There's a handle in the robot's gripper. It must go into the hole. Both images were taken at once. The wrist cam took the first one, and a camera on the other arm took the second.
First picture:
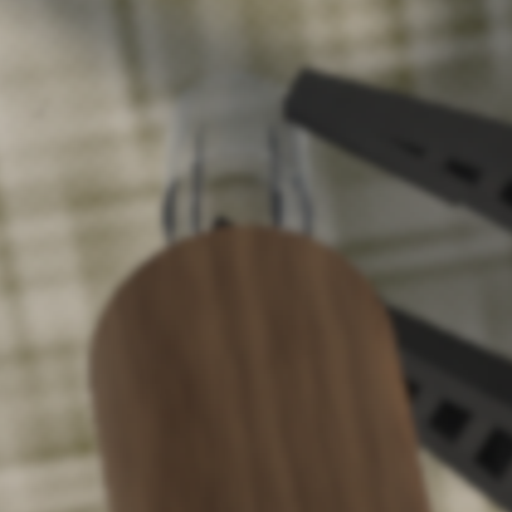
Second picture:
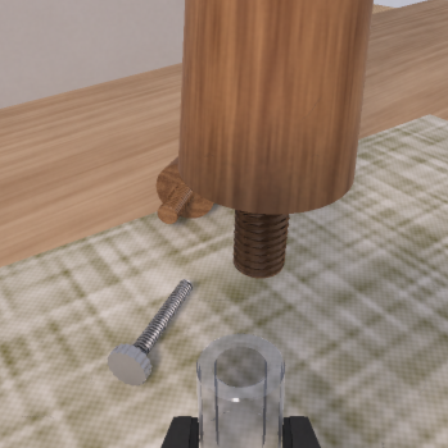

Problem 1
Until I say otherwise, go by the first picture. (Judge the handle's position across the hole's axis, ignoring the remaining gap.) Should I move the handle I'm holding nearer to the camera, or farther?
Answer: I should move it farther.
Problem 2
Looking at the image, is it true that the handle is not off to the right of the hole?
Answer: Yes
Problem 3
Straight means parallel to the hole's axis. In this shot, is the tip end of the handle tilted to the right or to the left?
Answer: It's tilted to the left.
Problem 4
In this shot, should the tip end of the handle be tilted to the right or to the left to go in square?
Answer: It should be tilted to the right.
